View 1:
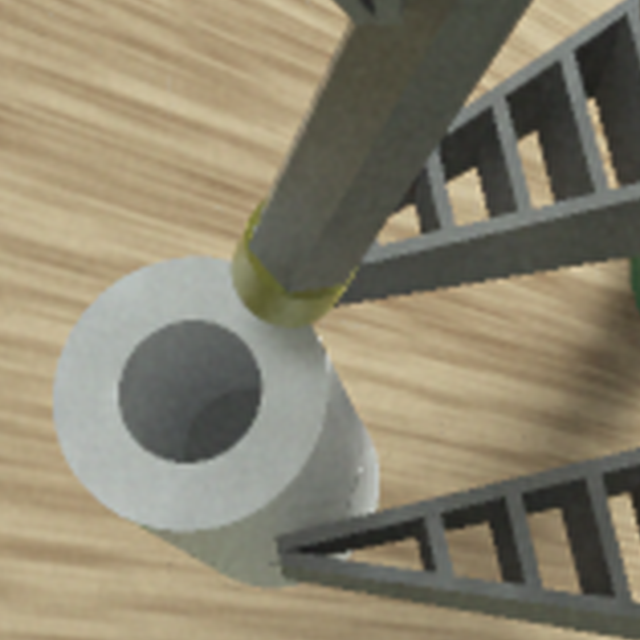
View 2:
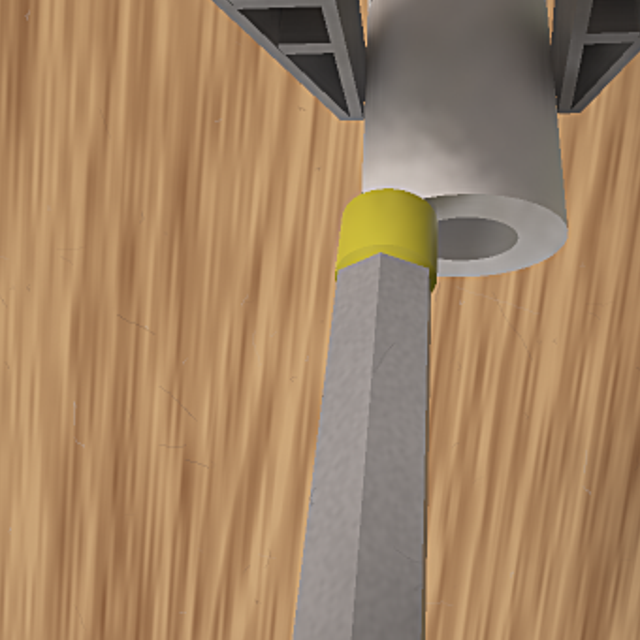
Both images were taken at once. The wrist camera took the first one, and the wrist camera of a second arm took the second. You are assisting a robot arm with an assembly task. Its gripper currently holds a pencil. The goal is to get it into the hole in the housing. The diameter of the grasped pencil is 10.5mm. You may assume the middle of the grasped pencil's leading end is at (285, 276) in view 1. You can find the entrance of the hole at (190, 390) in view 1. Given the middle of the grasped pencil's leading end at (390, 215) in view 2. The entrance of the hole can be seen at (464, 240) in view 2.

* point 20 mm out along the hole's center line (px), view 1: (144, 342)
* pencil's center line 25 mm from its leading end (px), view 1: (342, 174)
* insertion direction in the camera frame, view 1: [0.03, 0.28, 0.96]
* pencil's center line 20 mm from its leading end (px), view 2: (379, 371)
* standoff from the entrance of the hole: 0.15 cm
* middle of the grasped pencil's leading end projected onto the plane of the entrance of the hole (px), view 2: (390, 203)
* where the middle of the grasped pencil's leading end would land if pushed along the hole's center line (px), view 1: (287, 280)

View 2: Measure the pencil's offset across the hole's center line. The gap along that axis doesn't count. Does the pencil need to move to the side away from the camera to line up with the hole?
Yes

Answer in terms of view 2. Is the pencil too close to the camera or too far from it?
Too close

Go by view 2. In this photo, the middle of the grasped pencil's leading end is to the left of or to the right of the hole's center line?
left

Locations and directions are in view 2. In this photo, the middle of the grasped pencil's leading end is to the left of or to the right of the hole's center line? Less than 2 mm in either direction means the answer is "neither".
left

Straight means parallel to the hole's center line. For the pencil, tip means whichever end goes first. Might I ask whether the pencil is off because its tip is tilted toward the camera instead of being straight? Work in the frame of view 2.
No

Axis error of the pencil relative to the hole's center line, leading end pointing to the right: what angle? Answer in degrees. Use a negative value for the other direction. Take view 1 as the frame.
-18
